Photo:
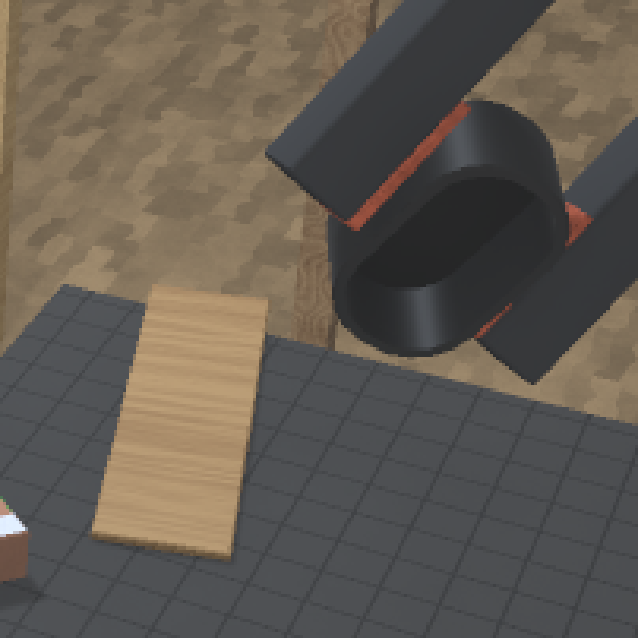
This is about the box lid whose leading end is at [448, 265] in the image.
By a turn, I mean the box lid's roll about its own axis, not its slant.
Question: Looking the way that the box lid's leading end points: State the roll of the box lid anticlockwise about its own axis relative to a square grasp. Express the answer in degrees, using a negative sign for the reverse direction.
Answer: -8.0
